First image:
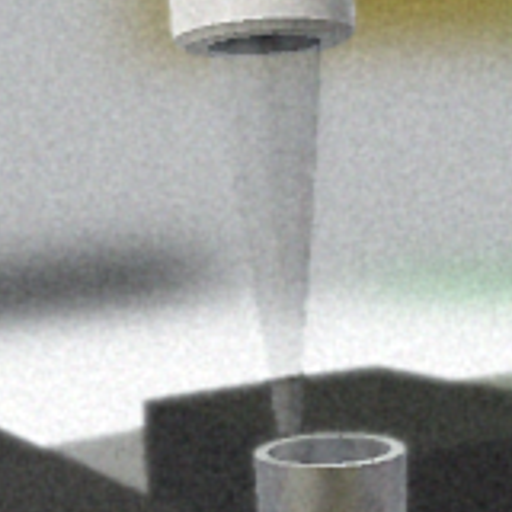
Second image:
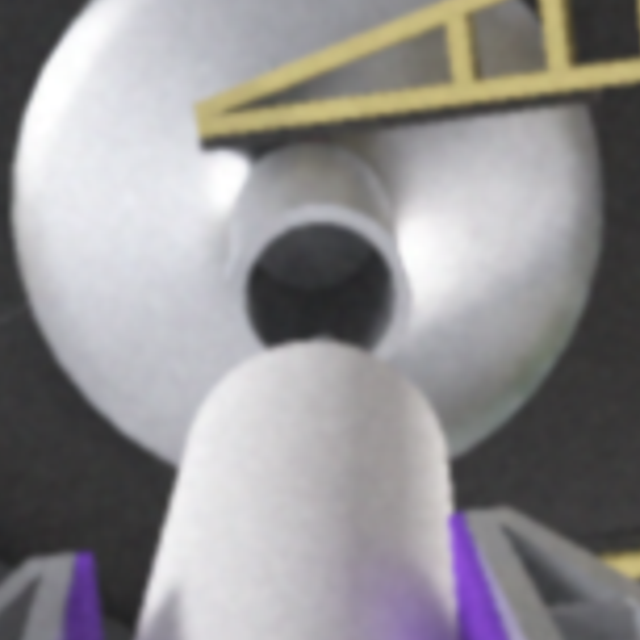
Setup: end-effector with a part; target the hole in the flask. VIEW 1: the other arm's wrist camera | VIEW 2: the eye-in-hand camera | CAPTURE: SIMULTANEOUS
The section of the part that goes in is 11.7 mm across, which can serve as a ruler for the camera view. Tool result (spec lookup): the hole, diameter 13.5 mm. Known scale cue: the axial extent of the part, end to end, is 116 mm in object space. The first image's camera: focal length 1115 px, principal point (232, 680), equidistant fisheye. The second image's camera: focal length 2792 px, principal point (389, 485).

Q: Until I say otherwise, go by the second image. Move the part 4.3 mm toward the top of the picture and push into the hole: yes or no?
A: No. Tilt the part's rear end 2 degrees to the right, pivoting on its tip. Then make that move, and slide it straight in.
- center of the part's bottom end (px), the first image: (289, 432)
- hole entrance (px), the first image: (329, 449)
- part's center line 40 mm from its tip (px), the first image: (266, 63)
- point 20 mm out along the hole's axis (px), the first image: (320, 265)
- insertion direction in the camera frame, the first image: [0.07, 0.91, 0.42]
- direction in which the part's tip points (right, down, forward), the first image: [0.07, 0.92, 0.38]
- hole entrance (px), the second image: (320, 297)
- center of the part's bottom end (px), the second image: (325, 349)
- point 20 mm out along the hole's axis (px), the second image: (326, 341)
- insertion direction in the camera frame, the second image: [-0.05, -0.25, 0.97]
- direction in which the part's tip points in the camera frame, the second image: [-0.01, -0.25, 0.97]
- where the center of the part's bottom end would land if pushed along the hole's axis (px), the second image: (325, 344)
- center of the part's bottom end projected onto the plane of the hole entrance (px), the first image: (290, 451)
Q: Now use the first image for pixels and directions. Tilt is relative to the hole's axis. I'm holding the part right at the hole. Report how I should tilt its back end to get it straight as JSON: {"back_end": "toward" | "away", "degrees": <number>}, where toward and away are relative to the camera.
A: {"back_end": "toward", "degrees": 2}
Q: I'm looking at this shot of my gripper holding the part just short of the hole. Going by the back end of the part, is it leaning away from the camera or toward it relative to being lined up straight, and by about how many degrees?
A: Away from the camera, 2°
